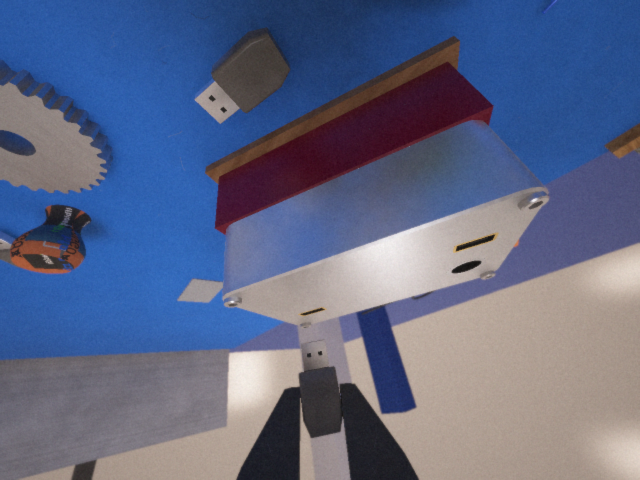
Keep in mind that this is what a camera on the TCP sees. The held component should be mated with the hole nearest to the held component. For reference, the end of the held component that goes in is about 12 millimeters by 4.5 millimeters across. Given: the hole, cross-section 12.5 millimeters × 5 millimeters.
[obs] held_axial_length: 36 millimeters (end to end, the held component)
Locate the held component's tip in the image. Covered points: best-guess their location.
[312, 341]

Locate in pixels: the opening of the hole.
[312, 311]

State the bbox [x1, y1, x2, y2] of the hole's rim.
[299, 307, 325, 315]

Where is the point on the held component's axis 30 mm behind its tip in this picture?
[323, 416]

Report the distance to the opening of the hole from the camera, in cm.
12.7 cm

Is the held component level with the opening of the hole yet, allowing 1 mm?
No

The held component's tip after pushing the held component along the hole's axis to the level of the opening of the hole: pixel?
[308, 313]

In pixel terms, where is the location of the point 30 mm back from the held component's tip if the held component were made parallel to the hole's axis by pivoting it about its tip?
[323, 416]

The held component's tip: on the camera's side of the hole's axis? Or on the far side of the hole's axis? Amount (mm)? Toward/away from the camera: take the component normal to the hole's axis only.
Far side, 1.6 mm

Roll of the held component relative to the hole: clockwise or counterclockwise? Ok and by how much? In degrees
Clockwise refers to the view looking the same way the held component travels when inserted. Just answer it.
Clockwise, 23 deg

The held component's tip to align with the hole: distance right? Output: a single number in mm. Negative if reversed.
1.9

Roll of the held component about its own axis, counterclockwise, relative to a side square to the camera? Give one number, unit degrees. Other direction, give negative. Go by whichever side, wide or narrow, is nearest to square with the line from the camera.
0
